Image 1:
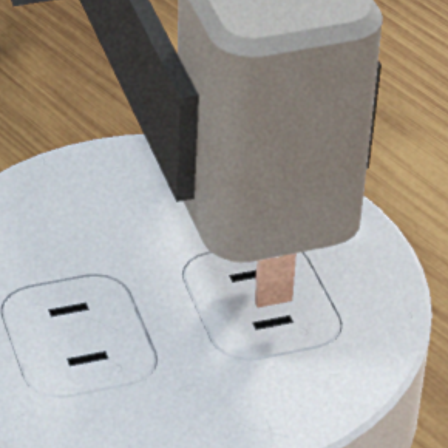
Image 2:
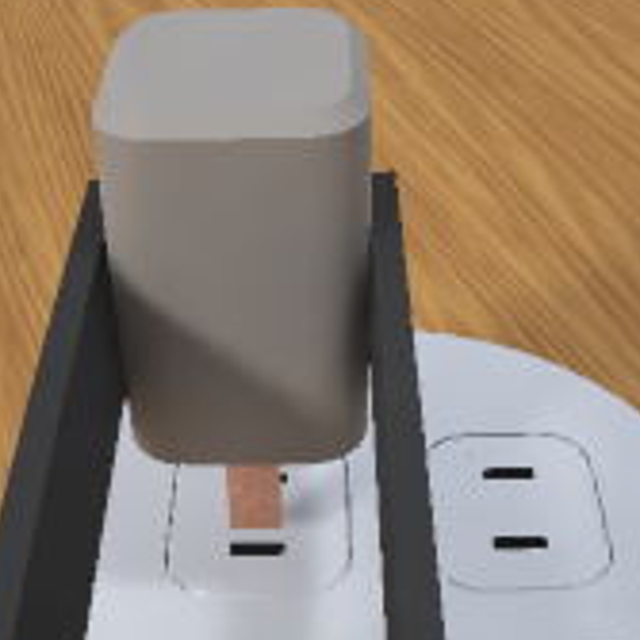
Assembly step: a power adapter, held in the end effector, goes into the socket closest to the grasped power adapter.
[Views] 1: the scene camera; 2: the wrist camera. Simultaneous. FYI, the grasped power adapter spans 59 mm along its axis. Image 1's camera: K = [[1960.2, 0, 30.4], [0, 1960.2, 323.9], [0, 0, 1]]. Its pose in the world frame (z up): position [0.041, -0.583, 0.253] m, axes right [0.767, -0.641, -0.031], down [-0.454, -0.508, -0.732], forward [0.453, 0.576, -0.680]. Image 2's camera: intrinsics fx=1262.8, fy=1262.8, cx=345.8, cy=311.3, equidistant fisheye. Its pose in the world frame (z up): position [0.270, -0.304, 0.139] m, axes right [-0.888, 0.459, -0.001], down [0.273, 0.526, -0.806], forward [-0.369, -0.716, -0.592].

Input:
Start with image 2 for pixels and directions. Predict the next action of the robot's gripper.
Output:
It's lined up and straight, so slide it straight in.
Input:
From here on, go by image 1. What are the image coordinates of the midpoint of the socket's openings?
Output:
[260, 298]
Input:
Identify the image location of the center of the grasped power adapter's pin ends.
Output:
[261, 279]
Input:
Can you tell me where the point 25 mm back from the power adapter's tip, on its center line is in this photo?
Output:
[268, 165]
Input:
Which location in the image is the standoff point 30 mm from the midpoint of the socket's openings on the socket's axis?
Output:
[269, 162]
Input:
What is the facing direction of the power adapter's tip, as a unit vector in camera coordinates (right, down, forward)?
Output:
[0.03, 0.73, 0.68]
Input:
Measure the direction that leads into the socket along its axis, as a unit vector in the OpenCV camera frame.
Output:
[0.03, 0.73, 0.68]
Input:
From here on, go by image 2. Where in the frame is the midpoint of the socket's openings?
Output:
[259, 512]
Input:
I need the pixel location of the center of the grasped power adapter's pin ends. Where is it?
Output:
[258, 491]
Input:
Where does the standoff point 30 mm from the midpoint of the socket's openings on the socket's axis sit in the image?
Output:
[247, 325]
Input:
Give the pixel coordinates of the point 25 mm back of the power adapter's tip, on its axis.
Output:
[248, 333]
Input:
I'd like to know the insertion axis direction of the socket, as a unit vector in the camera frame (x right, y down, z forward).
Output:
[0.00, 0.81, 0.59]
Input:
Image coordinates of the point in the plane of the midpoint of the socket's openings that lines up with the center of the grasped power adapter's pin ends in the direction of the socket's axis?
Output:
[259, 514]
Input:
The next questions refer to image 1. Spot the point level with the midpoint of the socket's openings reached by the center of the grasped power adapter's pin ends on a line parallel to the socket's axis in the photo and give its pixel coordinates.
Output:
[260, 297]
